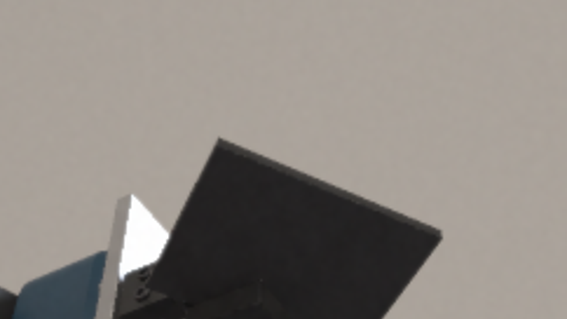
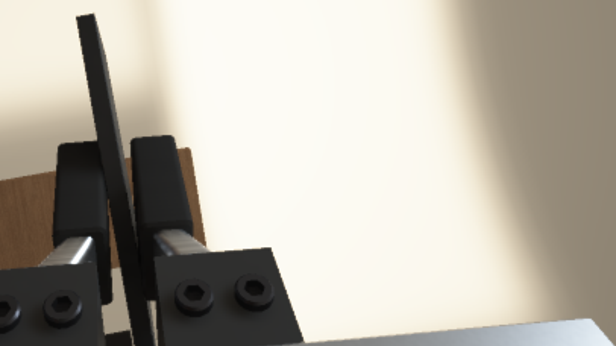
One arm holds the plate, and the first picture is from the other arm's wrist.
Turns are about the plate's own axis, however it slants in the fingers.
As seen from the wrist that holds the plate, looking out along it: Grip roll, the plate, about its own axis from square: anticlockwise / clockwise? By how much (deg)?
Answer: Anticlockwise, 6°

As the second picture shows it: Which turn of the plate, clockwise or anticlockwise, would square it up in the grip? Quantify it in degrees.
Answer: Clockwise, 6°

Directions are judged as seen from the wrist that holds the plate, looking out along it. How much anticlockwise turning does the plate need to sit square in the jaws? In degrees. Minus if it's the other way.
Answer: -6
